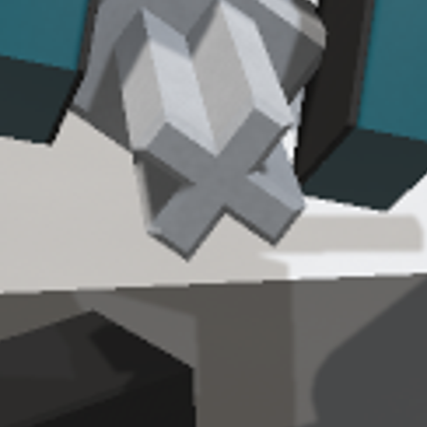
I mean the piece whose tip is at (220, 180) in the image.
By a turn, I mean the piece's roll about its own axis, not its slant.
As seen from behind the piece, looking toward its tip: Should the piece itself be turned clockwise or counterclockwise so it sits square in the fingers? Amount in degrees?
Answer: 24° clockwise
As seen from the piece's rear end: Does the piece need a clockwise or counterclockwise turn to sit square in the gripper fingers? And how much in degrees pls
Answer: 24° clockwise
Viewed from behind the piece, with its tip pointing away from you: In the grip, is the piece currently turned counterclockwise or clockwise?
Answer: Counterclockwise
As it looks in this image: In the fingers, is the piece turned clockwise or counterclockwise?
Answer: Clockwise
